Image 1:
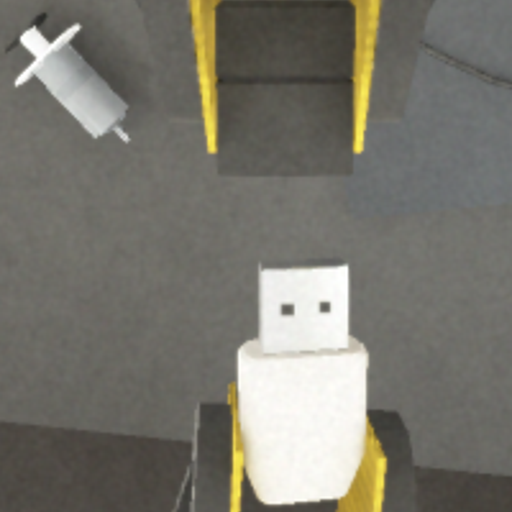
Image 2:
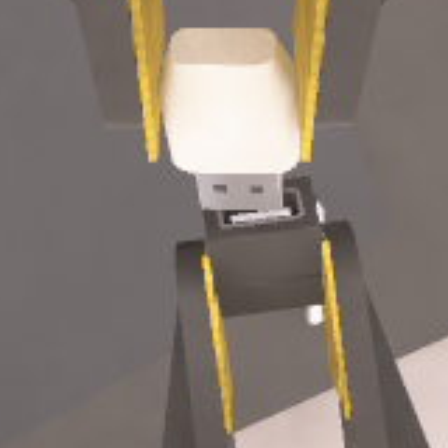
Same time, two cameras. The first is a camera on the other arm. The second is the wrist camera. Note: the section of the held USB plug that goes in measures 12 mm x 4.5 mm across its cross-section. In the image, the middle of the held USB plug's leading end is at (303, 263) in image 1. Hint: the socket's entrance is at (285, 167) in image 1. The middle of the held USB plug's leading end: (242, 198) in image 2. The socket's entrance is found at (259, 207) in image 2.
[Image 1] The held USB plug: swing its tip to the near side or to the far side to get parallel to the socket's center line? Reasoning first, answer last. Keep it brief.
Tip at (303, 263)
30 mm back along its center line: (301, 467)
If it were straight, that would be at (302, 459)
The difference has a component of 8.7 px to the near side
At about 4.0 px/mm, that's 8.7 / 4.0 = 2.2 mm
Its tail end leans asin(2.2 / 30) = 4° that way, so its tip points to the far side
Final answer: near side

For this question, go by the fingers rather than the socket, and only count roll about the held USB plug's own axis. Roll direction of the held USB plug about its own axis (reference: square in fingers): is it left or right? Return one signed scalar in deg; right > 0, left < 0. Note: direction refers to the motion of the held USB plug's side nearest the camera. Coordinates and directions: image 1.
5

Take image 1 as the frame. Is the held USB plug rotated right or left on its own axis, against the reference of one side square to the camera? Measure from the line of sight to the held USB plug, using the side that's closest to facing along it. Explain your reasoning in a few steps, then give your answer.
Across its tip, its midline runs from (260, 265) to (345, 261)
Square to the camera, that would run from (259, 262) to (346, 263)
So it's rolled about 12° right
Final answer: right

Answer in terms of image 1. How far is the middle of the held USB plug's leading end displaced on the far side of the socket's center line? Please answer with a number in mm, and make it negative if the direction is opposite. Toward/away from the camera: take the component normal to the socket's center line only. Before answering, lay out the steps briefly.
Image 1: tip at (303, 263), socket at (285, 167)
Image 2: tip at (242, 198), socket at (259, 207)
Let g be the gap along the axis, d the offset away from image 1's camera, and s the offset to the right in image 1
s ≈ 2.6 mm
In image 1 it looks 13.3 mm out along the axis: 0.97 g - 0.24 d = 13.3
In image 2 it looks 1.7 mm out along the axis: 0.61 g + 0.79 d - 0.02 s = 1.7
Solving: g = 12.0 mm, d = -7.0 mm
Final answer: -7.0

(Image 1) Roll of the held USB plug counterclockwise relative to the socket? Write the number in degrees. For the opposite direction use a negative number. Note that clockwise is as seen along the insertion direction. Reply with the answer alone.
-11

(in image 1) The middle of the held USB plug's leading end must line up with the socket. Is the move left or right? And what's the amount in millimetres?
left, 2.6 mm
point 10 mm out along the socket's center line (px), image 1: (285, 233)
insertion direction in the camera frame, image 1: [0.00, -0.98, -0.20]
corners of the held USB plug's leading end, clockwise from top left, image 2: (204, 185), (283, 186), (281, 211), (201, 209)
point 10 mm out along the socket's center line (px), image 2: (255, 168)
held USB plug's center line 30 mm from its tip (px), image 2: (224, 64)
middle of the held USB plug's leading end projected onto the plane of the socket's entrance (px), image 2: (249, 244)
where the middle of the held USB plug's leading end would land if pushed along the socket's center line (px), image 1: (303, 179)

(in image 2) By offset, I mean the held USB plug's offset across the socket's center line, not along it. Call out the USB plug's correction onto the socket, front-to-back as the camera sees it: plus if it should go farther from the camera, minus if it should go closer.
+7.0 mm

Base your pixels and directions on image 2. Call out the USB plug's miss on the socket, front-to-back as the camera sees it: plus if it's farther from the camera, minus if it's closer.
-7.0 mm
